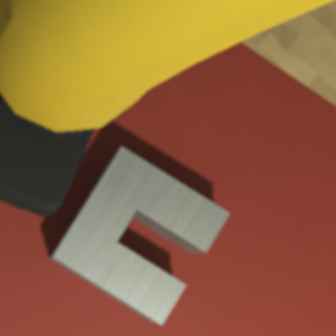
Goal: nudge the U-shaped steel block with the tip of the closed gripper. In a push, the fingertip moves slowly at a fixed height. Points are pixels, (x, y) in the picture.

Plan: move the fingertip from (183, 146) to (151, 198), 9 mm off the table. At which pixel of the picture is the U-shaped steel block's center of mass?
(131, 233)

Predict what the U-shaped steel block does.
It slides along with almost no turn.
